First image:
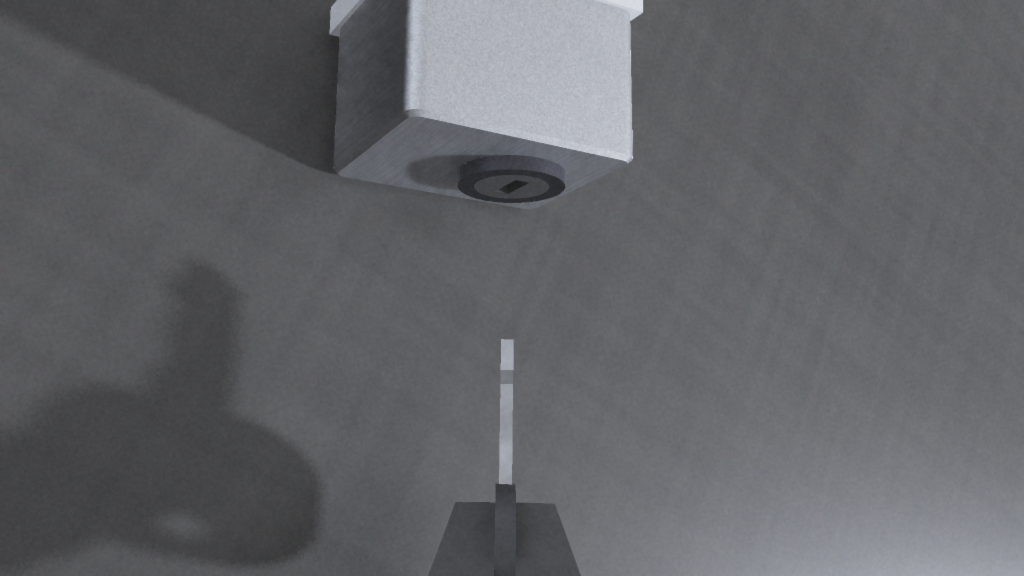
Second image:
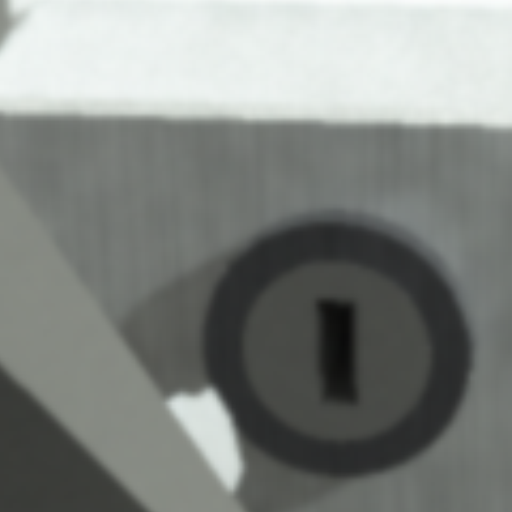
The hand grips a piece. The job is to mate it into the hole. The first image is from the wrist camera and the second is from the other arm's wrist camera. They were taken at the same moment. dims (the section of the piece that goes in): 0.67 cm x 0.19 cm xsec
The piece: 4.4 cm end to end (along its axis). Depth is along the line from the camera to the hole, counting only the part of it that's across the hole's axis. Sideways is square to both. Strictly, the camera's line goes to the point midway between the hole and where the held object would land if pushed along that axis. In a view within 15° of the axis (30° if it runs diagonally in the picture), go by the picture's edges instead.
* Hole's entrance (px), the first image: [511, 187]
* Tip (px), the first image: [507, 340]
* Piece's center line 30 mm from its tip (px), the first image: [504, 540]
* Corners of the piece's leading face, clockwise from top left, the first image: [501, 339], [513, 339], [513, 341], [501, 341]
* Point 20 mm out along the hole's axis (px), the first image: [510, 303]
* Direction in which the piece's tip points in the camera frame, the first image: [0.01, -0.98, 0.21]
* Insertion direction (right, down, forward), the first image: [0.01, -0.98, 0.21]
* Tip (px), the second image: [206, 409]
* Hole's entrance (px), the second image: [336, 352]
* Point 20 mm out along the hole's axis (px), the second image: [298, 467]
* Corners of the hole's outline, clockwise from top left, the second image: [315, 298], [355, 300], [357, 405], [318, 404]
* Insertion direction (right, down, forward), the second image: [0.05, -0.49, 0.87]
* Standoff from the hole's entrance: 2.74 cm
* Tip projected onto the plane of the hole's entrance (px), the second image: [268, 255]
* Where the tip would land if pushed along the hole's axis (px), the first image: [508, 171]
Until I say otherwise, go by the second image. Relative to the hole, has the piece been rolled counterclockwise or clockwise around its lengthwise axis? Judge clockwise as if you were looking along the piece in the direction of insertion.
Counterclockwise
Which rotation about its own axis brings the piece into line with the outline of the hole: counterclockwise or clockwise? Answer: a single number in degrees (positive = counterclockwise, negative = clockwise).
-29
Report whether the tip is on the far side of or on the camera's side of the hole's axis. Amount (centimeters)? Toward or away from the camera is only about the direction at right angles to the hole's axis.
Camera's side, 0.47 cm
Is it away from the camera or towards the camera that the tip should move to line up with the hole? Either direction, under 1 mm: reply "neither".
Away
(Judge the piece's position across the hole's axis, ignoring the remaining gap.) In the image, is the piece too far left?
Yes
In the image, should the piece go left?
No
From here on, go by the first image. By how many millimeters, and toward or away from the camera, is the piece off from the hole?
7.9 mm toward the camera.
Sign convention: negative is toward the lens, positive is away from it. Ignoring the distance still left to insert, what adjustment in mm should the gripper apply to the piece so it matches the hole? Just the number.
7.9
